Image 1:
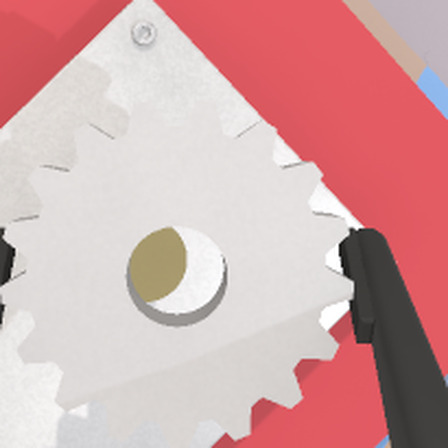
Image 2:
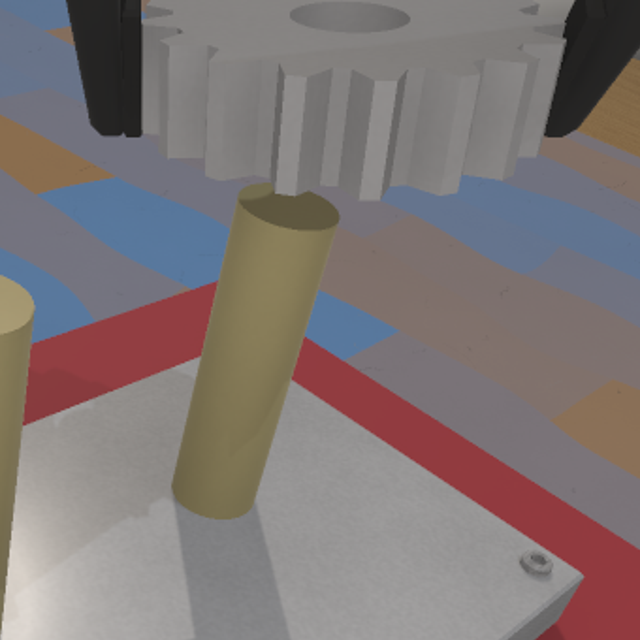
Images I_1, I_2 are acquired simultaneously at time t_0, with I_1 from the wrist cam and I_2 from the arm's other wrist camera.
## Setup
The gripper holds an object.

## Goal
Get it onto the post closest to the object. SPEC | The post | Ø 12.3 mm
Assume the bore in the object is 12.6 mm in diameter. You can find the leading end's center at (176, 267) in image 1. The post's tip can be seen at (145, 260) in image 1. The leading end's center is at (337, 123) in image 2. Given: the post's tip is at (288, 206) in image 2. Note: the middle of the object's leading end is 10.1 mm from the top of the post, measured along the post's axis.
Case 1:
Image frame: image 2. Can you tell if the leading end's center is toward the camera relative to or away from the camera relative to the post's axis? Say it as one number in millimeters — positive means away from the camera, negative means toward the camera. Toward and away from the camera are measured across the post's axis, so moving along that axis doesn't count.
0.9
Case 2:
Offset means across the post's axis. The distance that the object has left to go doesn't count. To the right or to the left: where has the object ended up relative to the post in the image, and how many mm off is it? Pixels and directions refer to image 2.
To the right, 2.8 mm
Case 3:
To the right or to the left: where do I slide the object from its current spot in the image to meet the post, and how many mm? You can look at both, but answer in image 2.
To the left, 2.8 mm
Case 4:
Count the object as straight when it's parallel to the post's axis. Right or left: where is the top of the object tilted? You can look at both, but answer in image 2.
left
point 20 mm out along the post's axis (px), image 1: (166, 281)
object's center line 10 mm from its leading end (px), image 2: (348, 26)
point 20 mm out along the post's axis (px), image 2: (336, 25)
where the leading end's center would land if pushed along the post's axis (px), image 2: (313, 208)
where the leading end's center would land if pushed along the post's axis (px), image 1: (165, 257)
